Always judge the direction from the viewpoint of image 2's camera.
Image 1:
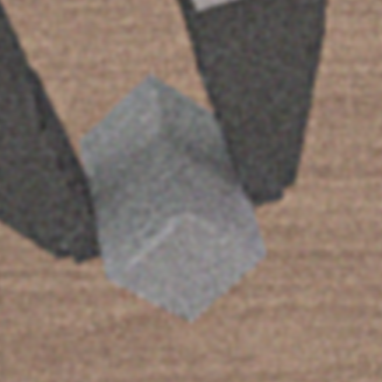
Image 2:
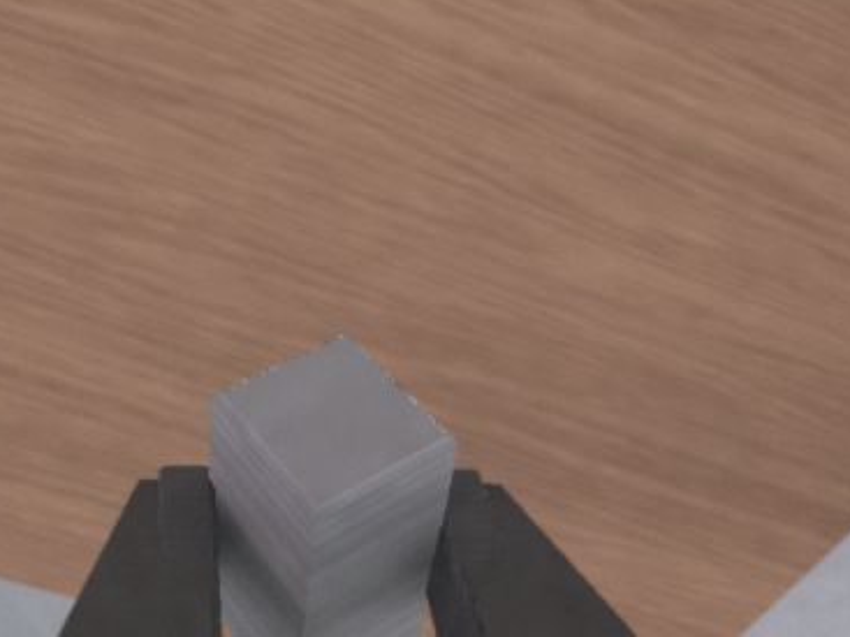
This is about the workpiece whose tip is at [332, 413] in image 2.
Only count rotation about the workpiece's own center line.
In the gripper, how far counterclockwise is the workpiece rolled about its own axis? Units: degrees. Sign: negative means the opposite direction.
31
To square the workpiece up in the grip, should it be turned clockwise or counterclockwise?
clockwise
